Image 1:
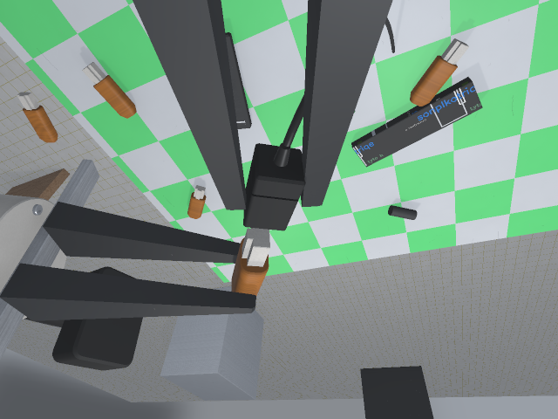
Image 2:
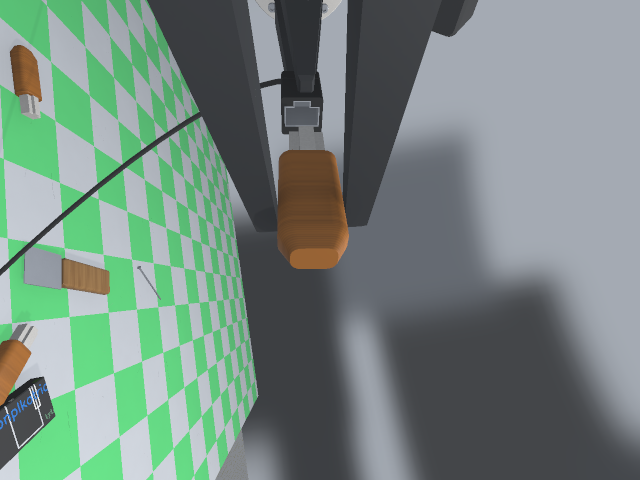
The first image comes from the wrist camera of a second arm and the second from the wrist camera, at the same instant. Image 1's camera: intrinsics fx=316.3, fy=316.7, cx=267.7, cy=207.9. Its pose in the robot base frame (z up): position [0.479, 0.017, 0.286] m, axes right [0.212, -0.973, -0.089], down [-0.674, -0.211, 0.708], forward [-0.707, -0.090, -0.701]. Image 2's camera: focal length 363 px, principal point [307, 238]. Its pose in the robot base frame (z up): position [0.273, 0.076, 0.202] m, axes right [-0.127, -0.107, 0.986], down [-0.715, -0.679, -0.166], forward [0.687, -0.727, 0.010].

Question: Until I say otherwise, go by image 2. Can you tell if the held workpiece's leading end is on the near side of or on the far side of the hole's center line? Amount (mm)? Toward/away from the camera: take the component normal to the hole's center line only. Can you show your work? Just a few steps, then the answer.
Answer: Image 2: tip at [305, 139], hole at [301, 116]
Image 1: tip at [261, 234], hole at [264, 211]
Let g be the gap along the axis, d the offset away from image 2's camera, and s the offset to the right in image 2
s ≈ 0.7 mm
In image 2 it looks 7.7 mm out along the axis: 0.47 g + 0.88 d = 7.7
In image 1 it looks 8.9 mm out along the axis: 0.64 g - 0.14 d + 0.76 s = 8.9
Solving: g = 13.4 mm, d = 1.6 mm
So: 1.6 mm to the far side
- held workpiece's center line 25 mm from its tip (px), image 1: [250, 265]
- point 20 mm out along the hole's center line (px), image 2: [303, 146]
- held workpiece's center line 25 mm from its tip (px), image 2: [308, 184]
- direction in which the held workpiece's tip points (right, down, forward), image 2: [-0.04, -0.73, 0.69]
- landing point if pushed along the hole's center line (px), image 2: [303, 120]
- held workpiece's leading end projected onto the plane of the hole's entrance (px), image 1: [268, 213]
